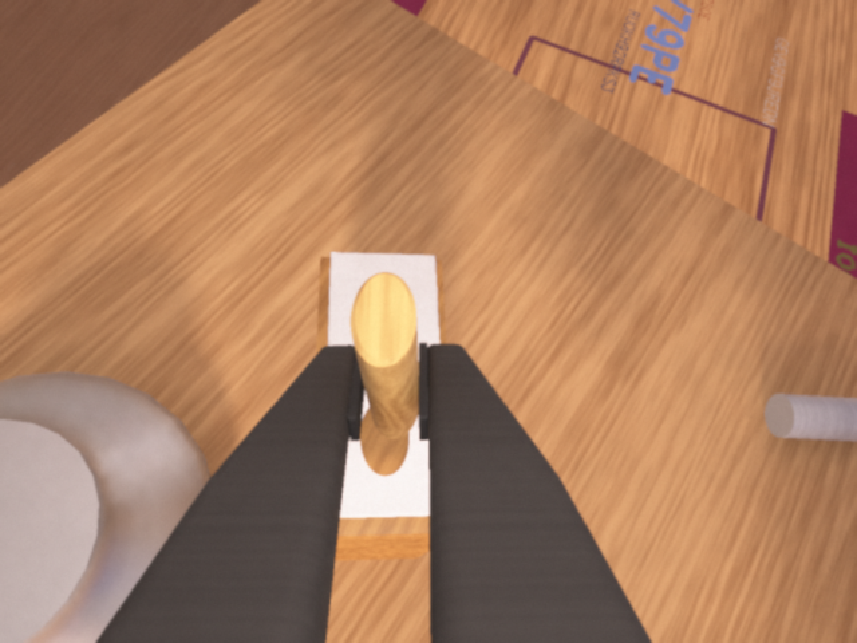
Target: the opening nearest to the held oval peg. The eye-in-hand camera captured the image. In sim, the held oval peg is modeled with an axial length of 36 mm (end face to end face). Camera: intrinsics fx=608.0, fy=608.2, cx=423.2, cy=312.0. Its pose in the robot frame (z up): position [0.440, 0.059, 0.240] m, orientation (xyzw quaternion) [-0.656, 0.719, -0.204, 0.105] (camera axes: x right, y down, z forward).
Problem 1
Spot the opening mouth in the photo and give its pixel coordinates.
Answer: (384, 435)
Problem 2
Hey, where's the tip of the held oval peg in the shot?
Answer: (395, 400)
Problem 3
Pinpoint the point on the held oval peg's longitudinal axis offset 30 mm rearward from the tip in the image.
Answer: (385, 333)
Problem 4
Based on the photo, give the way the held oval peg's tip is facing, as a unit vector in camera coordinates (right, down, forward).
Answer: [0.01, 0.50, 0.87]
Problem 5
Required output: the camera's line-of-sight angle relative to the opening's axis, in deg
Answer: 15°
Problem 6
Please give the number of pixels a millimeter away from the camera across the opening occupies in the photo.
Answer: 4.1
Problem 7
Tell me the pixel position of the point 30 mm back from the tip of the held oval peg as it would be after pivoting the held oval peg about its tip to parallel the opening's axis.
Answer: (408, 346)
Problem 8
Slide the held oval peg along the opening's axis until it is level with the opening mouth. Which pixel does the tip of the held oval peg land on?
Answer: (388, 425)
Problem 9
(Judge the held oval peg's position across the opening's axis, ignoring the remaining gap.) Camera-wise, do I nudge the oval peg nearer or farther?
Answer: nearer
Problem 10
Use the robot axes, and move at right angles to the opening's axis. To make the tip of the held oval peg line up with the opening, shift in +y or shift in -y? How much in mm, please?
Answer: +y, 1.2 mm
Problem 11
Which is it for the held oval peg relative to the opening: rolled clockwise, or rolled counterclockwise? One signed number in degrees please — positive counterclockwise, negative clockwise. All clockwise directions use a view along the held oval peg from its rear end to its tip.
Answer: -2
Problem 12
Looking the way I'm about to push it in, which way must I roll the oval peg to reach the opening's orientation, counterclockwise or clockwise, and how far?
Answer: Counterclockwise, 2°.
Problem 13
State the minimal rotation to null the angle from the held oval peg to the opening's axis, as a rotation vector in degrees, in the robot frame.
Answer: [7, -5, 0]
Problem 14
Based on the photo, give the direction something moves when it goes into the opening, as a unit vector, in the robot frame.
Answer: [0.00, 0.00, -1.00]
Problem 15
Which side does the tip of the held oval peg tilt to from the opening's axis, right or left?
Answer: right
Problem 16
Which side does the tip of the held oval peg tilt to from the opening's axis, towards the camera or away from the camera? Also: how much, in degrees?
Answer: towards, 3°
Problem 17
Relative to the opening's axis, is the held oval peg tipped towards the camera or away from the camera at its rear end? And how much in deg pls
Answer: away, 3°
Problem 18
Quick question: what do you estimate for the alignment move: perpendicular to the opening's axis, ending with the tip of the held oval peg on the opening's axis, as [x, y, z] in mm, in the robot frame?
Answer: [-2.3, 1.2, 0.0]
